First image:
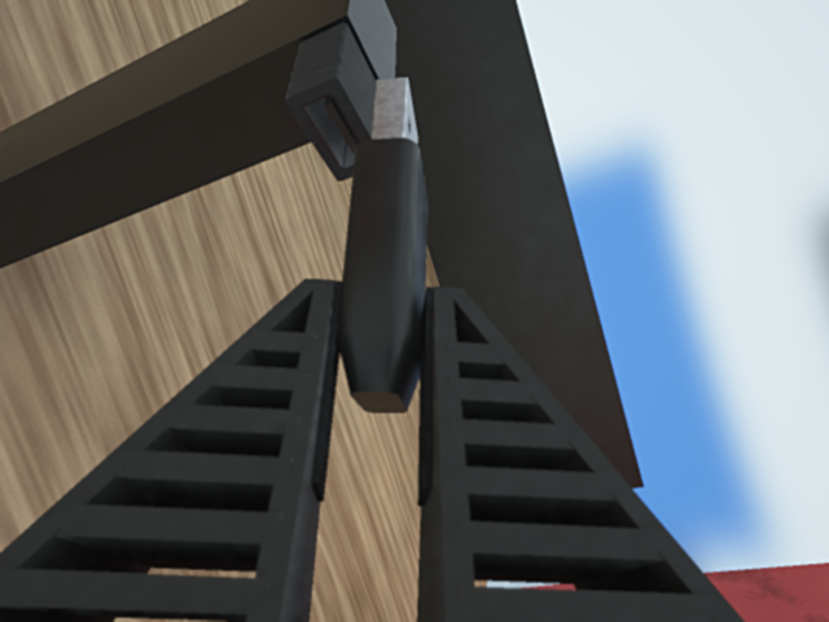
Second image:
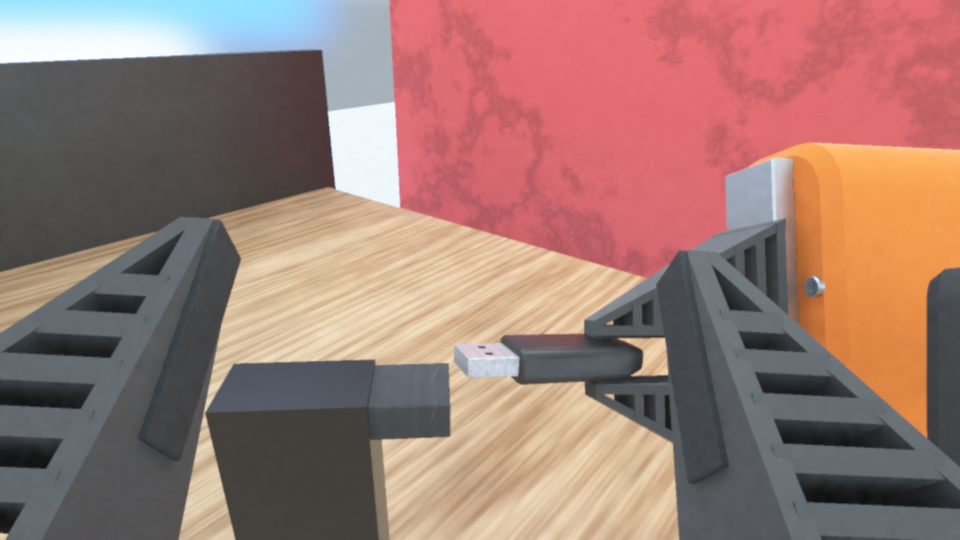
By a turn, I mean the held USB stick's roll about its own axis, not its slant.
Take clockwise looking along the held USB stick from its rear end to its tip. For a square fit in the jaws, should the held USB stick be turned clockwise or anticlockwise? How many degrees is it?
Clockwise, 12°

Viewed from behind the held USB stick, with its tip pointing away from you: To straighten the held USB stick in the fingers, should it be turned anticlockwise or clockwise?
Clockwise

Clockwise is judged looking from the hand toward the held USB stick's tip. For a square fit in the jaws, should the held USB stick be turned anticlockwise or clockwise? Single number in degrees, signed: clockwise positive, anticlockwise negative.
12
